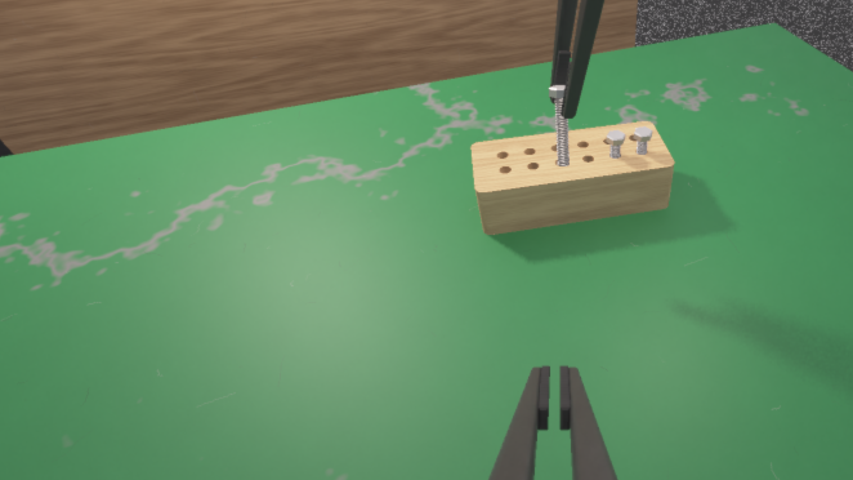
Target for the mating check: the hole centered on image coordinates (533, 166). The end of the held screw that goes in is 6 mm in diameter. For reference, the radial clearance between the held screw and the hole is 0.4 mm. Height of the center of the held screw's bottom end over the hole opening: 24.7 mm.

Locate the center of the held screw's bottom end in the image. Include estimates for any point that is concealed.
(563,164)

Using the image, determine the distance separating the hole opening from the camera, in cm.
29.1 cm

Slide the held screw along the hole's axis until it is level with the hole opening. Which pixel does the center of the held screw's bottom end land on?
(565,204)

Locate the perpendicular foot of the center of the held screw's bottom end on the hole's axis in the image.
(529,128)

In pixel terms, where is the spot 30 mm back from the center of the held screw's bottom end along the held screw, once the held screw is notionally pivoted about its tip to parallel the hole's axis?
(561,109)

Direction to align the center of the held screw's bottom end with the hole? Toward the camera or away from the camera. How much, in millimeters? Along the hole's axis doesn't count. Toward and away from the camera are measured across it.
Away, 33.6 mm

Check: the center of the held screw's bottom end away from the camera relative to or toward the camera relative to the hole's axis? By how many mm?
Toward, 33.6 mm

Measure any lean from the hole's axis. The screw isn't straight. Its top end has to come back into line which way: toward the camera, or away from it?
toward

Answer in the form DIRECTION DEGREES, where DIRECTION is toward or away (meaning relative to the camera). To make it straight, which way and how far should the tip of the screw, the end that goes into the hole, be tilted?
away 18

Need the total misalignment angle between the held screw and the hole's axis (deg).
18°
